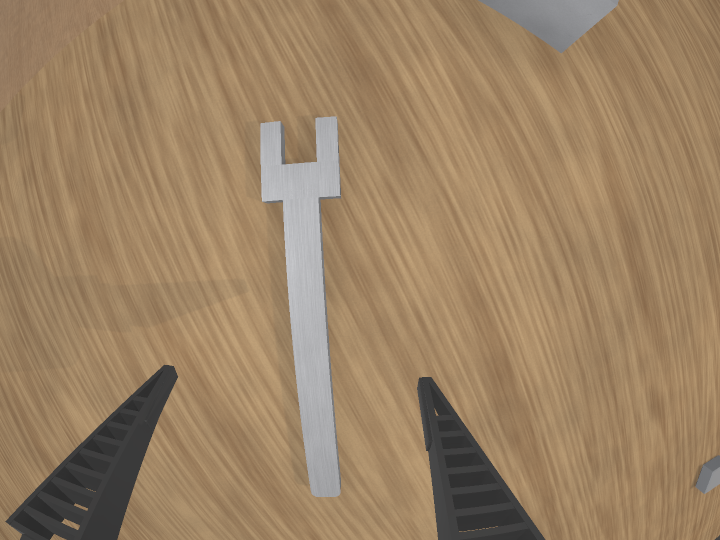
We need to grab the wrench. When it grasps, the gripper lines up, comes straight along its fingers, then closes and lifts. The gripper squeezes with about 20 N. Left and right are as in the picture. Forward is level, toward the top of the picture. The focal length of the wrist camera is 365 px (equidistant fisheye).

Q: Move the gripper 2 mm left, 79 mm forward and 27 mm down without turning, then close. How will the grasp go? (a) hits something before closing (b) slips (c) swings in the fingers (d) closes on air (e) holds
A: d

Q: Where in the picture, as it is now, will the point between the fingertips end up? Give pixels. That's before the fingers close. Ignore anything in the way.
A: (296, 137)

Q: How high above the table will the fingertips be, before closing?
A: 40 mm

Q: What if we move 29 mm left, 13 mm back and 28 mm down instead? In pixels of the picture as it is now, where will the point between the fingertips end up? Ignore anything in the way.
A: (232, 381)

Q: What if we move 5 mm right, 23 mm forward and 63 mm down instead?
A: (324, 280)
